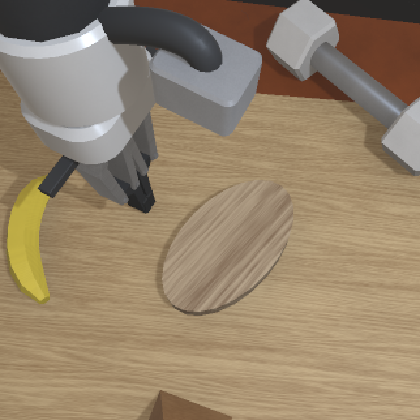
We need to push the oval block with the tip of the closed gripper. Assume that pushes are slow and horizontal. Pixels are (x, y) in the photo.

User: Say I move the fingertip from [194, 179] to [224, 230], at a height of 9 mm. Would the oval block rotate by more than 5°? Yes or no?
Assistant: No
